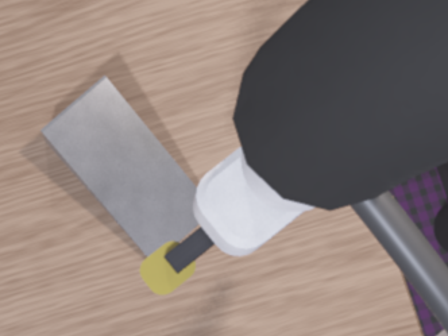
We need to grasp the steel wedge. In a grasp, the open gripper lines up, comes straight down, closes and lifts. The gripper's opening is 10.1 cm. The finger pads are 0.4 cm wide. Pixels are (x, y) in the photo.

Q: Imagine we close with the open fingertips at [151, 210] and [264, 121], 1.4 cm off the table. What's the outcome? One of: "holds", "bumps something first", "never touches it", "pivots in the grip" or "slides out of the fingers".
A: never touches it
